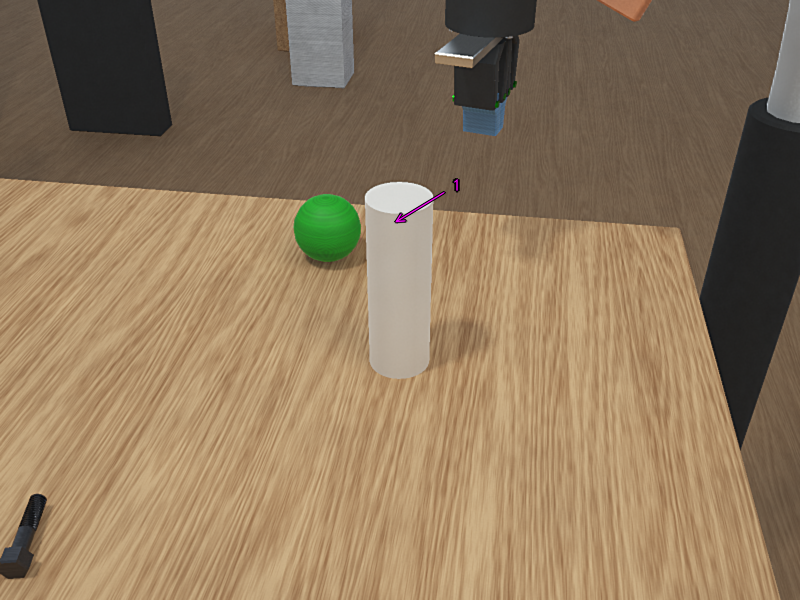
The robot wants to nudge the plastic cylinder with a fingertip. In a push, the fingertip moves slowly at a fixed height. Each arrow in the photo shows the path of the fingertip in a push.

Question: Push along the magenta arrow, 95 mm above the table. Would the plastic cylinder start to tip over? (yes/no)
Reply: yes
